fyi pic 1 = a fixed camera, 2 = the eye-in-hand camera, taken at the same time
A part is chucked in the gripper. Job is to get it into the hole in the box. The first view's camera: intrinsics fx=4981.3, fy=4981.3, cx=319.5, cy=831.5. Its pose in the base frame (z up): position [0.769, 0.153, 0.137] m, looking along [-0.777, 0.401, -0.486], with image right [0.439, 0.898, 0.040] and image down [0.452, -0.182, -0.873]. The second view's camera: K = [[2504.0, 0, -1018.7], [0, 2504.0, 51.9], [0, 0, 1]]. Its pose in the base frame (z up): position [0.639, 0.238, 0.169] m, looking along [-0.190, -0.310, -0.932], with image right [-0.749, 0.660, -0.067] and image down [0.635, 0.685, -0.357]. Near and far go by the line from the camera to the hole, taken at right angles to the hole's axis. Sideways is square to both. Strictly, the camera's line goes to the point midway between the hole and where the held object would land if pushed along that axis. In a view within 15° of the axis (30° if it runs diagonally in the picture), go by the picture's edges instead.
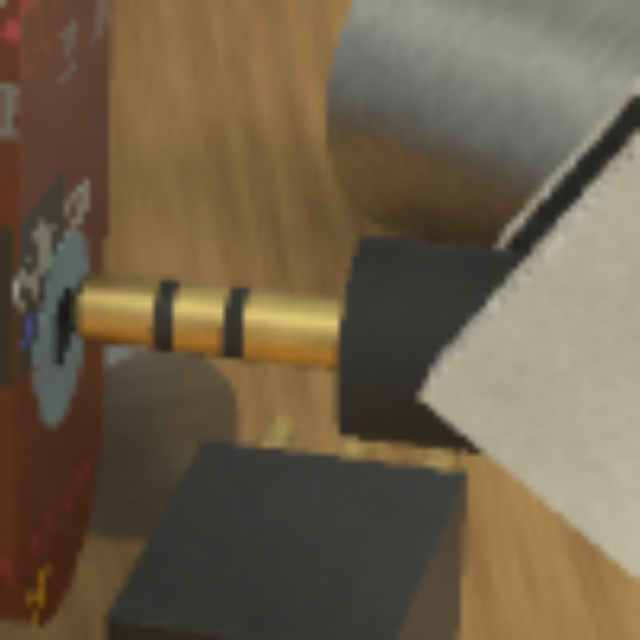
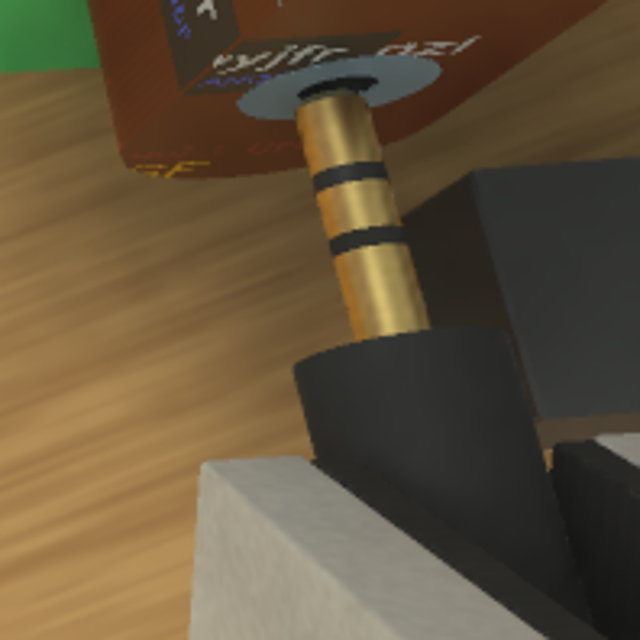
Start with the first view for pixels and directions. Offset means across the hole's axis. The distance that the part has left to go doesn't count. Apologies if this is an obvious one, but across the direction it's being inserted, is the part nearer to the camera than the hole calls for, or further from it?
nearer
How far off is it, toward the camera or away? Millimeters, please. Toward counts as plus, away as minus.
+2.4 mm
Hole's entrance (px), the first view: [62, 327]
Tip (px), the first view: [77, 305]
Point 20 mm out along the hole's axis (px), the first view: [455, 377]
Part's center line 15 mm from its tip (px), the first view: [375, 339]
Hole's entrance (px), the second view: [337, 87]
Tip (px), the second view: [327, 97]
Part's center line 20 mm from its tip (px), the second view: [430, 468]
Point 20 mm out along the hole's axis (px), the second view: [431, 452]
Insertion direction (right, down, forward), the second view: [-0.04, -0.93, 0.36]
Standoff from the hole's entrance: 1.2 mm
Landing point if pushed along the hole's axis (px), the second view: [322, 76]
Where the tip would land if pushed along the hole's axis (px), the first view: [54, 302]
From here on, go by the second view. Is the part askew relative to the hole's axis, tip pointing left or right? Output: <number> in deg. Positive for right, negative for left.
-1
